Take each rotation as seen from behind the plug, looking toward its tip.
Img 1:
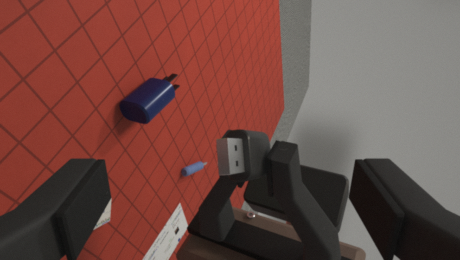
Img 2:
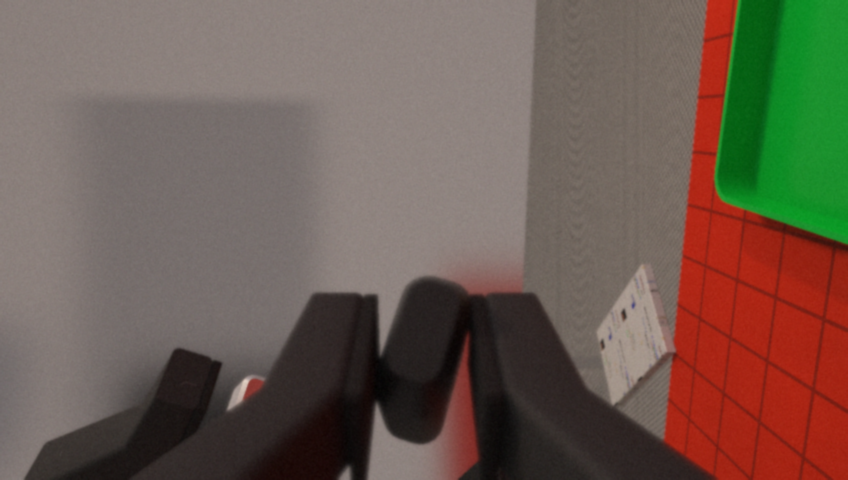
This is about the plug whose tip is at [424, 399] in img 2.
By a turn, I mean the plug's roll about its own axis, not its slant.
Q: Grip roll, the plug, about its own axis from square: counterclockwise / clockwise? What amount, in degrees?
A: clockwise, 17°
